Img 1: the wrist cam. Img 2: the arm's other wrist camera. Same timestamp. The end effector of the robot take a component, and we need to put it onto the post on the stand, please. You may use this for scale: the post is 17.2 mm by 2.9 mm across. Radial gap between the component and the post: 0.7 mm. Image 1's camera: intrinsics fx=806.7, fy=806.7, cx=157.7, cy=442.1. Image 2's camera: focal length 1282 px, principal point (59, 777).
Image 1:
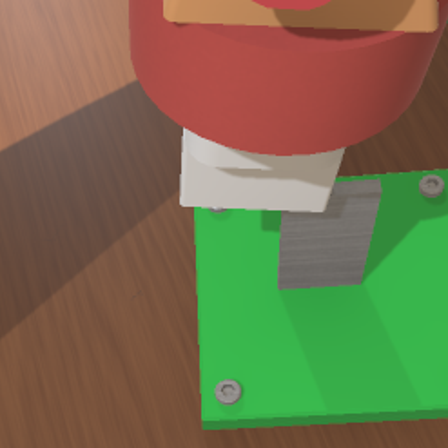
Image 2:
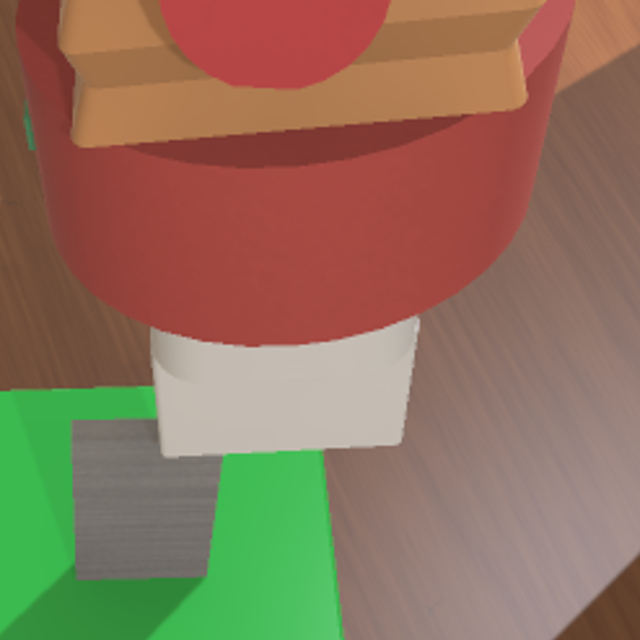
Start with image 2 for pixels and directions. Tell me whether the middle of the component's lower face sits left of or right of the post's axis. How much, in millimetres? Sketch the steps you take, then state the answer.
Leading end at (278, 412), post at (147, 428)
Gap along the axis ≈ 2.5 mm
Pushed straight on, it lands at (275, 426)
Its miss has a component of 126.9 px right
Scale that way ≈ 9.0 px/mm
Offset = 126.9 / 9.0 = 14.1 mm
Answer: 14.1 mm right
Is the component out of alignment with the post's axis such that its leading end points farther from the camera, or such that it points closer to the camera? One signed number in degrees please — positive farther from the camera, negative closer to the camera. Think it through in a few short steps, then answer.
If it were straight, the component would be seen about 40° from end-on
It's seen about 41° from end-on
Its back end leans 41 - 40 = 1° farther from the camera, so its leading end points closer to the camera
Answer: -1
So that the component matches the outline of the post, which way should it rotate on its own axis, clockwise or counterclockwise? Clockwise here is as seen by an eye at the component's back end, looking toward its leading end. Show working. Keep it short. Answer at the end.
Across its leading end, its midline runs from (161, 418) to (398, 405)
Matched to the post, that would run from (161, 423) to (397, 400)
So it's rolled about 3° clockwise
Answer: counterclockwise
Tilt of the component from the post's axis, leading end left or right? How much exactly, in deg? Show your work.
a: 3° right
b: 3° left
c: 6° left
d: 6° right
Leading end at (278, 412)
30 mm back along its center line: (283, 180)
If it were straight, that would be at (320, 187)
The difference has a component of 37.8 px left
At about 11.4 px/mm, that's 37.8 / 11.4 = 3.3 mm
Its back end leans asin(3.3 / 30) = 6° that way, so its leading end points right
Answer: d
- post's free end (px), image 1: (332, 188)
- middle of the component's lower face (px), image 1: (252, 184)
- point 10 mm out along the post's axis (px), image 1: (338, 148)
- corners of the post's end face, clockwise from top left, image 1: (283, 186), (379, 178), (381, 191), (284, 198)
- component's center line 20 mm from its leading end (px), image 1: (267, 99)
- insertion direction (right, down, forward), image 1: [0.10, 0.40, 0.91]
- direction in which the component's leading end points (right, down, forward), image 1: [-0.01, 0.36, 0.93]
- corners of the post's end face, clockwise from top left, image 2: (70, 420), (224, 415), (225, 436), (71, 441)
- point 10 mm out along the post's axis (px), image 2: (150, 366)
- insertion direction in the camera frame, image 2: [0.03, 0.40, 0.92]
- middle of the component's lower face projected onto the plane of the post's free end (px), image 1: (252, 193)
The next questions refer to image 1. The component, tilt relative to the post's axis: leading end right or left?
left
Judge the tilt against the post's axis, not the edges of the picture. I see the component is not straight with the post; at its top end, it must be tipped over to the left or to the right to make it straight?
It must be tipped to the left.
